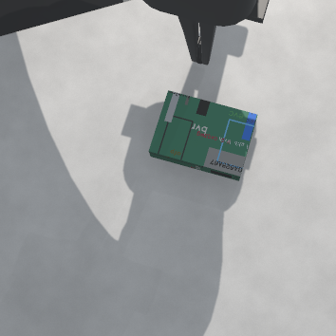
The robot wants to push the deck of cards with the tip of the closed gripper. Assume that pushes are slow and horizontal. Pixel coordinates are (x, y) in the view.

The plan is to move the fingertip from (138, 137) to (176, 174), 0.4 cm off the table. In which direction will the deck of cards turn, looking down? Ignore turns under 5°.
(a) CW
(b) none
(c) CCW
c
